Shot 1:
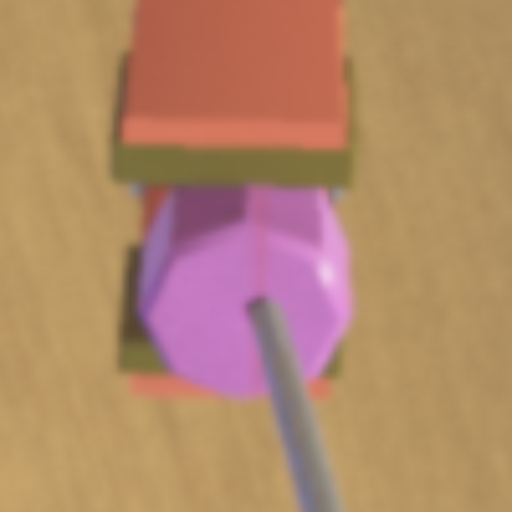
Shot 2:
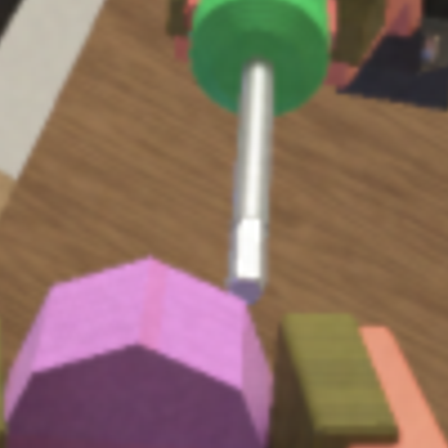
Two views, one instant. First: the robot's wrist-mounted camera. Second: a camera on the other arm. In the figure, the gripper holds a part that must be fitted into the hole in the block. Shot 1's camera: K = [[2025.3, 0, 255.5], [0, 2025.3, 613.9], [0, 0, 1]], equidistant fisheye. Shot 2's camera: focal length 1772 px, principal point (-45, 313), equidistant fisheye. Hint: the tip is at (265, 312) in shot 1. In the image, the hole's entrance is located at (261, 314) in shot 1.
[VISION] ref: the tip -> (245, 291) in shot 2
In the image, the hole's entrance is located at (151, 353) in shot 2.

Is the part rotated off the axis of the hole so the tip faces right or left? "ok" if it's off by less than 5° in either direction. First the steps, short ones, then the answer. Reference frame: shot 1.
Tip at (265, 312)
30 mm back along its center line: (315, 486)
If it were straight, that would be at (264, 491)
The difference has a component of 50.9 px right
At about 11.09 px/mm, that's 50.9 / 11.09 = 4.6 mm
Its rear end leans asin(4.6 / 30) = 9° that way, so its tip points left
Final answer: Left
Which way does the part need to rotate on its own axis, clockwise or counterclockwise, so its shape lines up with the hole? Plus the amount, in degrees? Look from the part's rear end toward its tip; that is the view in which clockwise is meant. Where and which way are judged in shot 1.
Hard to tell from this view: somewhere between 11° clockwise and 18° counterclockwise. A closer look or another angle would help.
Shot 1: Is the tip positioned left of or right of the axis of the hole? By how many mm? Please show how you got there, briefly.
Tip at (265, 312), hole at (261, 314)
Gap along the axis ≈ 12.5 mm
Pushed straight in, it lands at (266, 250)
Its miss has a component of 4.7 px right
Scale that way ≈ 9.24 px/mm
Offset = 4.7 / 9.24 = 0.5 mm
Final answer: Right, 0.5 mm
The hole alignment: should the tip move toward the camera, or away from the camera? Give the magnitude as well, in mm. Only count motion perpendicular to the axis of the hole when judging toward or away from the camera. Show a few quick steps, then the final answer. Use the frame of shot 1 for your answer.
Shot 1: tip at (265, 312), hole at (261, 314)
Shot 2: tip at (245, 291), hole at (151, 353)
Let g be the gap along the axis, d the offset away from shot 1's camera, and s the offset to the right in shot 1
s ≈ 0.5 mm
In shot 1 it looks -0.2 mm out along the axis: 0.54 g + 0.84 d = -0.2
In shot 2 it looks 8.1 mm across the axis (right is positive): -1.0 d - 0.04 s = 8.1
Solving: g = 12.3 mm, d = -8.1 mm
Final answer: Away, 8.1 mm
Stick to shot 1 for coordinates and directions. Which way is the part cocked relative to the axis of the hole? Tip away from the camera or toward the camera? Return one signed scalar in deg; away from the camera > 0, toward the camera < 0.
1
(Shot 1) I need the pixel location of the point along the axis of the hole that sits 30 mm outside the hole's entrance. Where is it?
(259, 479)
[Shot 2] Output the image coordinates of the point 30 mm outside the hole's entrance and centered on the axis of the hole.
(169, 211)
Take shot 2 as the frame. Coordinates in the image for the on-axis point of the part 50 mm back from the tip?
(259, 42)
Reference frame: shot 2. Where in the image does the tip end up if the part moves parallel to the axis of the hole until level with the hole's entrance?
(243, 356)
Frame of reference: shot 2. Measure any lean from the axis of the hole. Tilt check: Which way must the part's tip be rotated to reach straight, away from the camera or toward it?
The tip must be rotated 9° toward the camera.
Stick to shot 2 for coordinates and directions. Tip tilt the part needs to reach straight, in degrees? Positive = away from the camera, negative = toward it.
-9°
